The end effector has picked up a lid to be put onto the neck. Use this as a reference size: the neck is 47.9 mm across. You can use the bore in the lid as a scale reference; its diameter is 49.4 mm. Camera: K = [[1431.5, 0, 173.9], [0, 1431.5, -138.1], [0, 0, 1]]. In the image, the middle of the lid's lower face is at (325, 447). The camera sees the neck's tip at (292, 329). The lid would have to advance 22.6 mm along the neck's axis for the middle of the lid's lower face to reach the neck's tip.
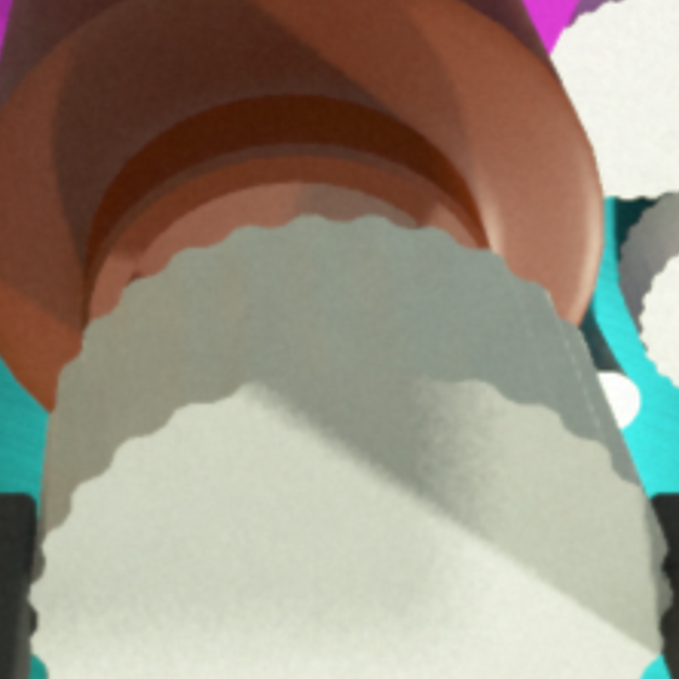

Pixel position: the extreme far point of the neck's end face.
(311, 484)
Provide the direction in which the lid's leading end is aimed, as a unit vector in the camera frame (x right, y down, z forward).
[-0.01, -0.37, 0.93]
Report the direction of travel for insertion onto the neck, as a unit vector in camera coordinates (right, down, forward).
[0.00, -0.37, 0.93]
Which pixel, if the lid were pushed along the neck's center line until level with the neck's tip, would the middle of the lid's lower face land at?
(305, 294)
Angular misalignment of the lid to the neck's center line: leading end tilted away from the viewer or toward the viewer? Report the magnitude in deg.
0°
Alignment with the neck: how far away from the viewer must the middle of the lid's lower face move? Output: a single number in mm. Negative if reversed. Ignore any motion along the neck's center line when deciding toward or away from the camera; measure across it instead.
4.6
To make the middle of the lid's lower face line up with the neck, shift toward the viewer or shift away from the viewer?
away
